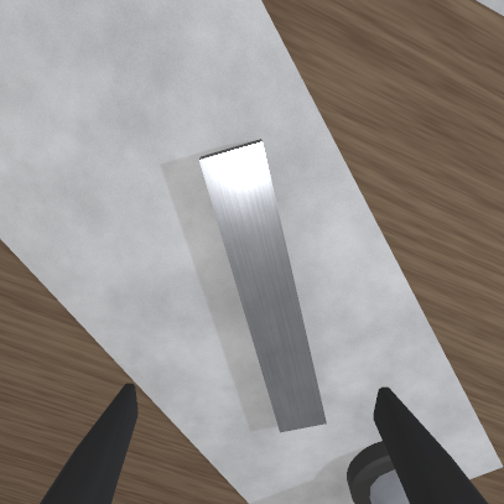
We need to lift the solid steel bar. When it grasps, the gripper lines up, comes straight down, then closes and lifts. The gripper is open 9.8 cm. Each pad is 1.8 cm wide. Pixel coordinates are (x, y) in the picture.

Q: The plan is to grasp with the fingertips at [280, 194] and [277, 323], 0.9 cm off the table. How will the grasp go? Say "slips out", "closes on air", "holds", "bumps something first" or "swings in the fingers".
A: bumps something first
